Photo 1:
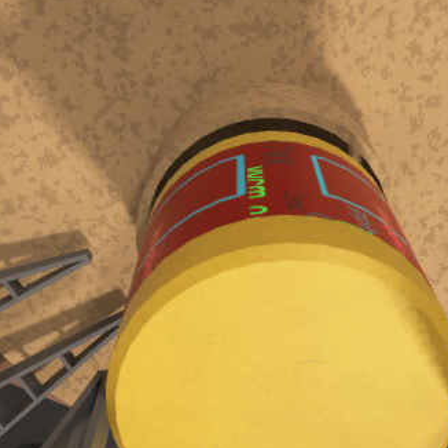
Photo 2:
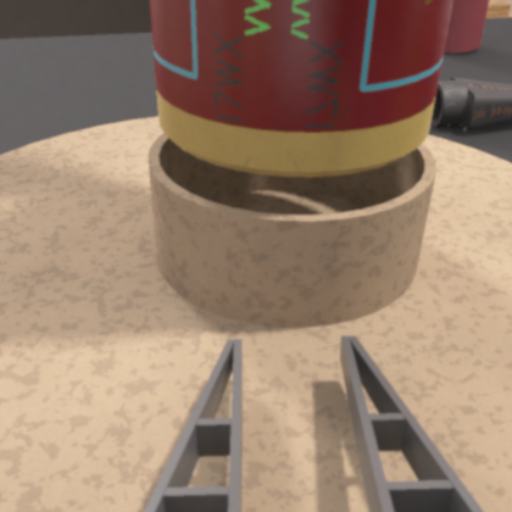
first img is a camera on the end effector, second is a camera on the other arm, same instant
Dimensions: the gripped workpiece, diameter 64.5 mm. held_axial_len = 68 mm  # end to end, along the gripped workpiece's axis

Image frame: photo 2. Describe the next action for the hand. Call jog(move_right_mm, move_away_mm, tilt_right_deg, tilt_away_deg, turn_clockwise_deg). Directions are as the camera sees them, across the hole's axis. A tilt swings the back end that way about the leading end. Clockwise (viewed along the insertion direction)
jog(0.0, 0.0, 0, 0, 0)
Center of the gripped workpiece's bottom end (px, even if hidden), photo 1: (269,254)
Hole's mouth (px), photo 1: (268,243)
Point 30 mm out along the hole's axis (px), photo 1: (273,295)
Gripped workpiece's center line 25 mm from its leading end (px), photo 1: (273,300)
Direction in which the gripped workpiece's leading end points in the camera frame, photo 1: [-0.01, -0.54, 0.84]
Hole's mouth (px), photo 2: (291,153)
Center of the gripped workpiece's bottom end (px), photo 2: (292,124)
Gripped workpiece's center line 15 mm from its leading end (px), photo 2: (296,60)
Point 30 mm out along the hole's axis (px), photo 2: (297,23)
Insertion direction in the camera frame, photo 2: [-0.01, 0.79, 0.61]
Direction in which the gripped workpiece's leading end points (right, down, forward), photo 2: [-0.01, 0.79, 0.61]
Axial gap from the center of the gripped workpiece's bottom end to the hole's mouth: 7.3 mm
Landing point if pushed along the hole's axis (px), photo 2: (291,153)
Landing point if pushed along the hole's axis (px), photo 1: (268,243)
